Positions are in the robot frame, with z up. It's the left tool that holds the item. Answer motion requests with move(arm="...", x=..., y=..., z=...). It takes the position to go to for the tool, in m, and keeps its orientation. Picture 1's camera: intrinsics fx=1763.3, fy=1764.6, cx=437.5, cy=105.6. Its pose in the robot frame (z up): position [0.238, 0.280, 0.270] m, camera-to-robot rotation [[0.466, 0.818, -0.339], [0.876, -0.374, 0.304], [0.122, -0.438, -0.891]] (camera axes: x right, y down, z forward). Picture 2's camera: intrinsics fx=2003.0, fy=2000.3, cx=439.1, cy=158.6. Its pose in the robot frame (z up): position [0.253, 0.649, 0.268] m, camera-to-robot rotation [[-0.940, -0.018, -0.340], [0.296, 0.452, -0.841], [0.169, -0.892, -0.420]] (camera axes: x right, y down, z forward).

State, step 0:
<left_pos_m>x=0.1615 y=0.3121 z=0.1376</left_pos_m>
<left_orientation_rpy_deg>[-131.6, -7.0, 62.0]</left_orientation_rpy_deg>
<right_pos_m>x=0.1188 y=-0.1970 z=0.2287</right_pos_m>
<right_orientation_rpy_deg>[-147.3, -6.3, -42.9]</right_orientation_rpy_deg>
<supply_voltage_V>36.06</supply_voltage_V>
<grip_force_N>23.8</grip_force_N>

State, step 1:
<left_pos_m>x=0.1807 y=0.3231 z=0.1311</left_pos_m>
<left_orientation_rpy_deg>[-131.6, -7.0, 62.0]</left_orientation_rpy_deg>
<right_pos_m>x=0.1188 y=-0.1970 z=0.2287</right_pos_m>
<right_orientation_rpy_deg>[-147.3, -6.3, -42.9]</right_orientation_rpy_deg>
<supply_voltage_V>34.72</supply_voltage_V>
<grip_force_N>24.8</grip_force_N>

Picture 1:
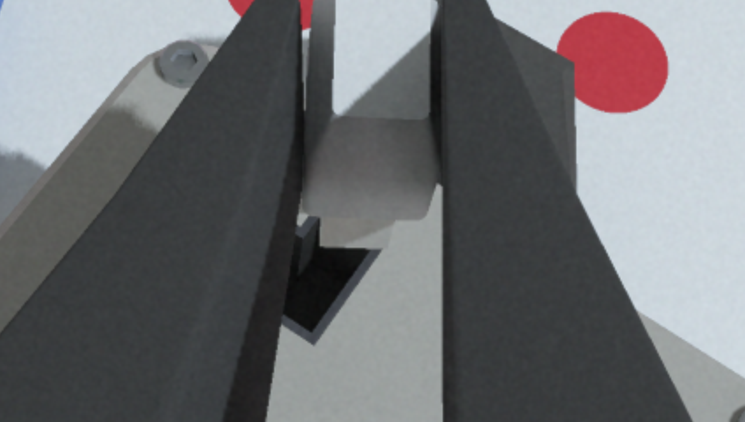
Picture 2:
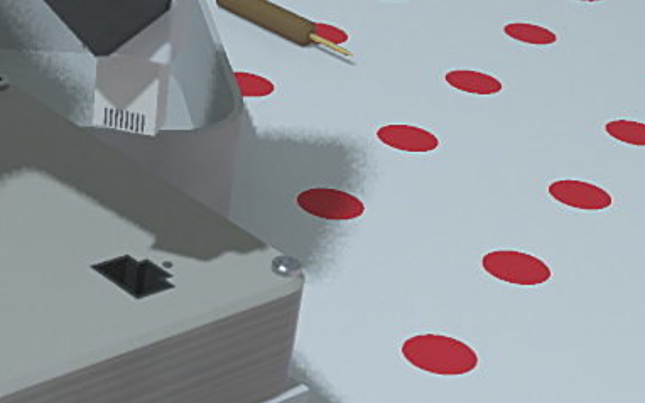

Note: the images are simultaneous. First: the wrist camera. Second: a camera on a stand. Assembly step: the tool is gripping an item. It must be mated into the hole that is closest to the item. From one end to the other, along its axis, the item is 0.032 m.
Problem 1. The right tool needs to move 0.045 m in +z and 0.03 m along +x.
move(arm="right", x=0.1488, y=-0.1970, z=0.2737)

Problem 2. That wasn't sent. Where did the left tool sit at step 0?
x=0.1615 y=0.3121 z=0.1376
